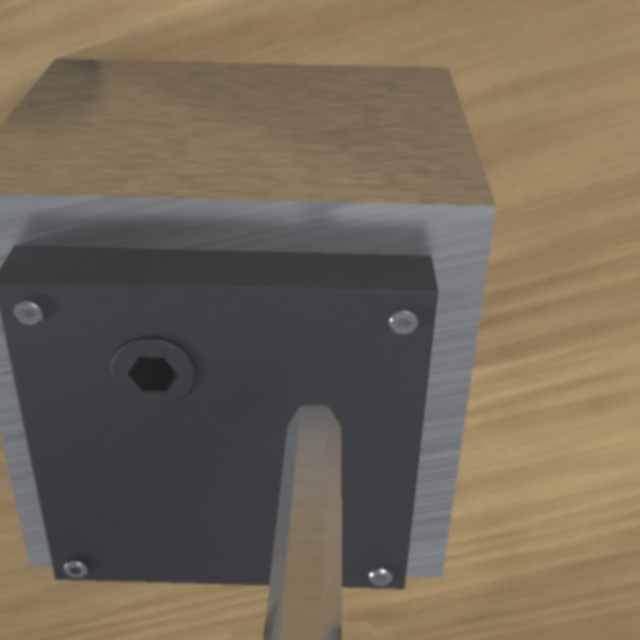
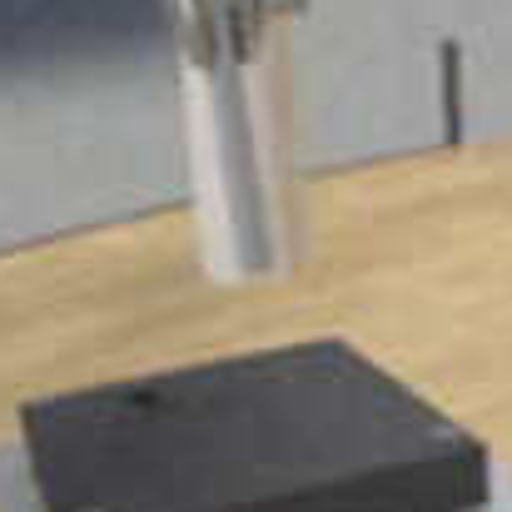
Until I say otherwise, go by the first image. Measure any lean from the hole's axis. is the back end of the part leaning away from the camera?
no

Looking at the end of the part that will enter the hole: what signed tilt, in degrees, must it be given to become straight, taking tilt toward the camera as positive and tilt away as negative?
14°

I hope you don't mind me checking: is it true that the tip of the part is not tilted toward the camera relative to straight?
Yes

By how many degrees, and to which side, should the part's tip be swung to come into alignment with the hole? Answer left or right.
3 degrees, left

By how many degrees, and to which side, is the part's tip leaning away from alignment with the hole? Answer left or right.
3 degrees, right

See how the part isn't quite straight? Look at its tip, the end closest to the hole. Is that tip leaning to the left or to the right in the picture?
Right

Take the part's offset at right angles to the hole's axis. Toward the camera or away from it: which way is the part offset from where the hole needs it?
Toward

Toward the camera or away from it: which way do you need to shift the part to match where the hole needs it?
Away

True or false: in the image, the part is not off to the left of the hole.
True

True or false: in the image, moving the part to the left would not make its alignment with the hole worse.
True

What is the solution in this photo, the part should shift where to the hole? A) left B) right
A
